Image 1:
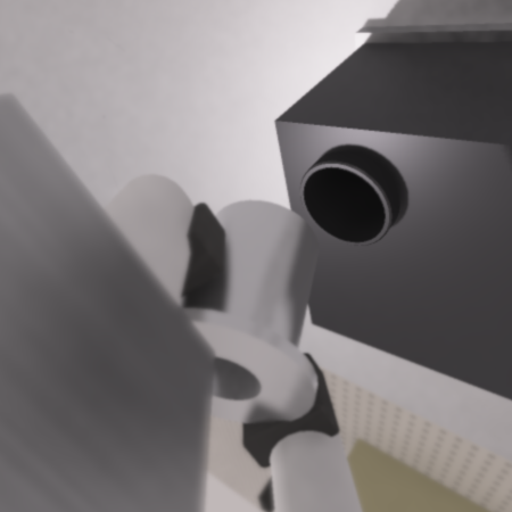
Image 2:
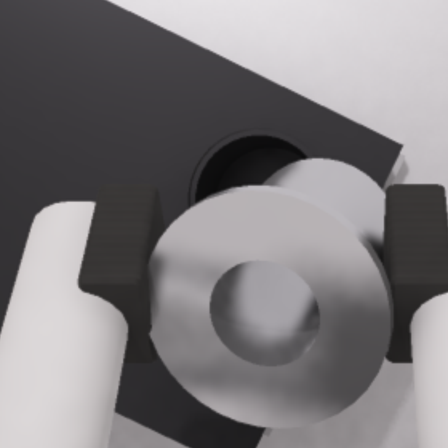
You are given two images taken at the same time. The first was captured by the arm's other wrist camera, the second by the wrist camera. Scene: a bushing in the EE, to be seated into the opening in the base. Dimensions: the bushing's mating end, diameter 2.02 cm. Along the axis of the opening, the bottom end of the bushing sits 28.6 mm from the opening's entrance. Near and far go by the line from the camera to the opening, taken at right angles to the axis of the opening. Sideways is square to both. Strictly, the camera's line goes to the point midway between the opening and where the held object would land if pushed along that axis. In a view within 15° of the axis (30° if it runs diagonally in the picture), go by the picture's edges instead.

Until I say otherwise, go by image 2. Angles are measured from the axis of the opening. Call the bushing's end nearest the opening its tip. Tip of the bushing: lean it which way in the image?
Left
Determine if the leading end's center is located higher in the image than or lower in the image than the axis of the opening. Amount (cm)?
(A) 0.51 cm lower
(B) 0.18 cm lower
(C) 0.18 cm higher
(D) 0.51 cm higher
A
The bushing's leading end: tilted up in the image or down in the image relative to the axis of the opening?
Up
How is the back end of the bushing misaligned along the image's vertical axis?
Tilted down
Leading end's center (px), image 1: [262, 243]
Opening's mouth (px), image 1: [342, 206]
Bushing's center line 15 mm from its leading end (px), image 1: [242, 308]
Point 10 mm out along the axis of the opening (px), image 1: [320, 232]
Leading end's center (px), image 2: [322, 233]
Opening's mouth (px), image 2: [259, 199]
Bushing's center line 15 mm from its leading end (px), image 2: [294, 272]
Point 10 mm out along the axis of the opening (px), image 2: [254, 198]
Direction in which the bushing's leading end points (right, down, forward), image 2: [0.21, -0.34, 0.92]
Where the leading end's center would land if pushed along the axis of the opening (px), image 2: [324, 231]
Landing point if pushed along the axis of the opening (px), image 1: [338, 162]
